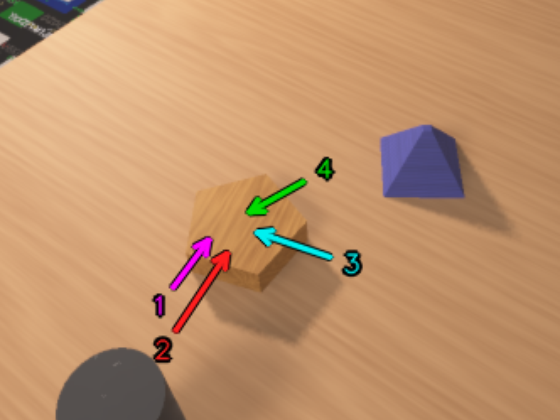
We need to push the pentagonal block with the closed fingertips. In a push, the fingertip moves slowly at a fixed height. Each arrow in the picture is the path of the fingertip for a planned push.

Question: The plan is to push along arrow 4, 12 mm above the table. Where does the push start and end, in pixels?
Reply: From (303, 181) to (249, 212)

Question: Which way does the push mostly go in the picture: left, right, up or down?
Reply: left

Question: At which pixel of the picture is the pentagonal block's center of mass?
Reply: (244, 230)

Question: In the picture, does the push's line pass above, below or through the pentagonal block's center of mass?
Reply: Above it

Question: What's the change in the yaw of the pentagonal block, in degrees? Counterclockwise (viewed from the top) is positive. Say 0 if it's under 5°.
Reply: 14
